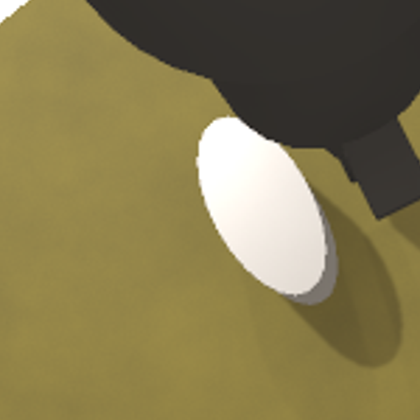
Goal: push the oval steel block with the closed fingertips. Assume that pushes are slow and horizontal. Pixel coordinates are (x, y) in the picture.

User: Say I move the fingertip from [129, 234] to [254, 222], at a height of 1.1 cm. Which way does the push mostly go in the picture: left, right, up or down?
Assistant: right

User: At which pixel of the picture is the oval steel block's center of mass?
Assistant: [271, 215]

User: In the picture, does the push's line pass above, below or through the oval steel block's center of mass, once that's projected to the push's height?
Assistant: Through it

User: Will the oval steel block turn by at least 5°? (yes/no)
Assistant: no
